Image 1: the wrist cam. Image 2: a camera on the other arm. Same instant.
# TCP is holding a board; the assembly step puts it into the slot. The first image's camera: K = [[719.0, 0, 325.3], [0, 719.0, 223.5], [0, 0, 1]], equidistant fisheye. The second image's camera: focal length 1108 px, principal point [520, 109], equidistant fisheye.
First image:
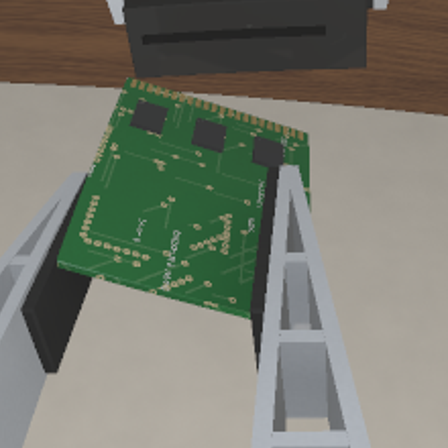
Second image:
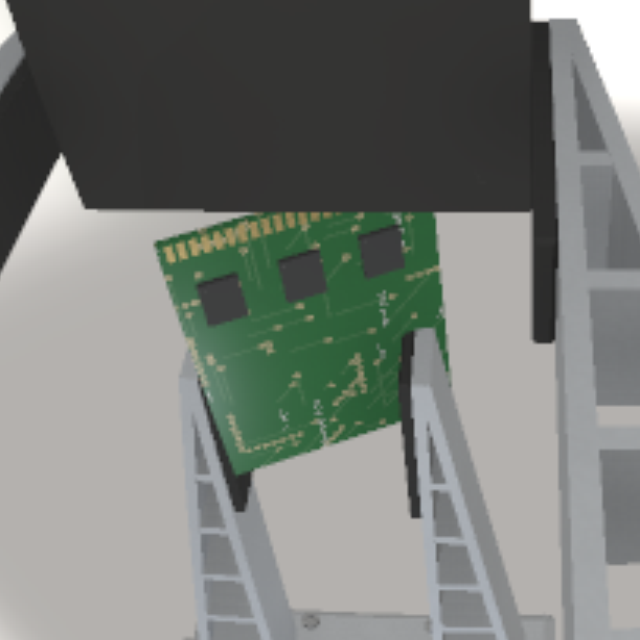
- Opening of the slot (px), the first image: [232, 34]
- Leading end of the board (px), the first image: [218, 107]
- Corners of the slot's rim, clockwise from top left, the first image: [141, 35], [326, 25], [326, 35], [143, 44]
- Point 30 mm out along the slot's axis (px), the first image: [221, 101]
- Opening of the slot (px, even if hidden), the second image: [284, 164]
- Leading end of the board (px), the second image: [293, 204]
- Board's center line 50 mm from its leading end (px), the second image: [334, 395]
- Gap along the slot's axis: 18.8 mm
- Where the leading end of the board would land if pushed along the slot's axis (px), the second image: [275, 118]
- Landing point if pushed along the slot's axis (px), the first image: [225, 66]
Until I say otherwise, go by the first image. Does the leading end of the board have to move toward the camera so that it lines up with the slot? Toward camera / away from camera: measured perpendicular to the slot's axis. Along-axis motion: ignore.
Yes
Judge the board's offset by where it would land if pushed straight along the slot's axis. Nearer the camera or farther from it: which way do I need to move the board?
Nearer the camera.
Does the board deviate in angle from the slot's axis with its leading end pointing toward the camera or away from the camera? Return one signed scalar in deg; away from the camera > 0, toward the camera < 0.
5
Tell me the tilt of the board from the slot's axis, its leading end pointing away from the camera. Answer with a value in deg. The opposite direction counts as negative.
5
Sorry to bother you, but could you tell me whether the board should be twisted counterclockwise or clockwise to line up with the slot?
Counterclockwise
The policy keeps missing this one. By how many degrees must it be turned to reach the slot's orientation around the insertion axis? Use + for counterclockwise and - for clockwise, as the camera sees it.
24°
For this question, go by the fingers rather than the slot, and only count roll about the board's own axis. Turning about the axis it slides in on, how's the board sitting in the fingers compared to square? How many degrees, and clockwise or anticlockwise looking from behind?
24 degrees clockwise
